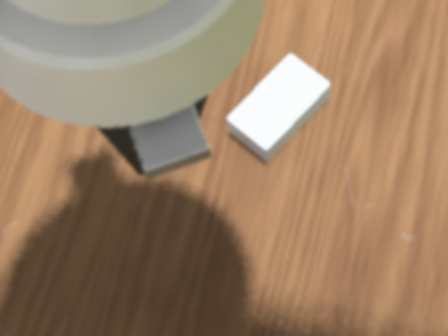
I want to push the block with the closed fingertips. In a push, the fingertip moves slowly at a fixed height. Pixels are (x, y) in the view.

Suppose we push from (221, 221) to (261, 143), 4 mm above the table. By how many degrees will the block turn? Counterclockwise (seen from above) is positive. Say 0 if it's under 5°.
0
